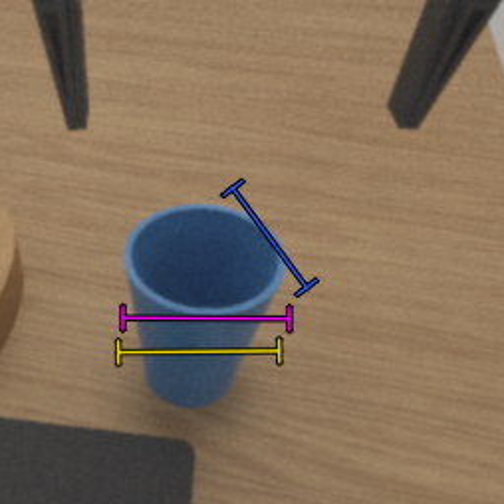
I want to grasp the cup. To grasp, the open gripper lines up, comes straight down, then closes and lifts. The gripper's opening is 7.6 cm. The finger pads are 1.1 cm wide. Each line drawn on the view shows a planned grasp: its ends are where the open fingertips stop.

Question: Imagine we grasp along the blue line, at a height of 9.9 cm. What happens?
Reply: The fingers miss it, and close on air.
